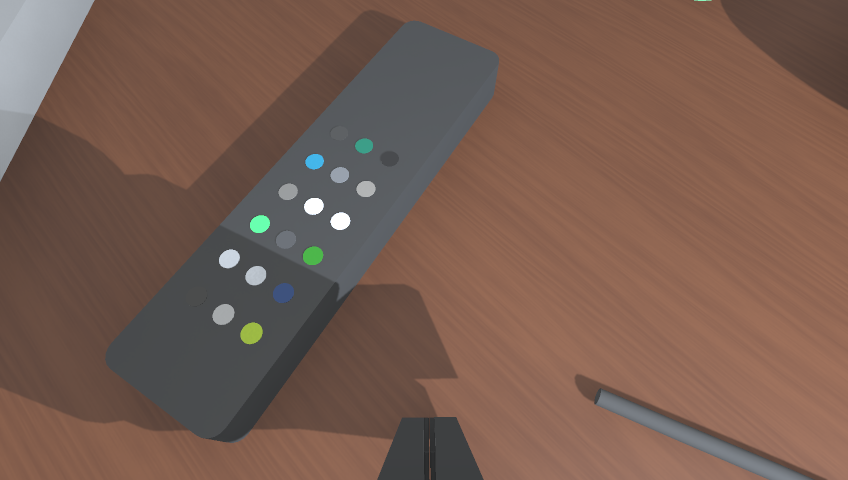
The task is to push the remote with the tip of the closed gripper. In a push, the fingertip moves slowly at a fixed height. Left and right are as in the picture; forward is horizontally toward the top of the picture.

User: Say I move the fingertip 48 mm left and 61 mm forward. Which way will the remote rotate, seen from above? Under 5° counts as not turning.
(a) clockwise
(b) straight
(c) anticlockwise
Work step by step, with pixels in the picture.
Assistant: The push goes from (429, 431) to (301, 259).
In the picture, it goes mostly up.
The center of mass is at (338, 196). Projected to the push's height, it's at (340, 203).
The push's line passes left of the center of mass.
Pushing up, left of the center of mass, turns it clockwise.
Answer: a
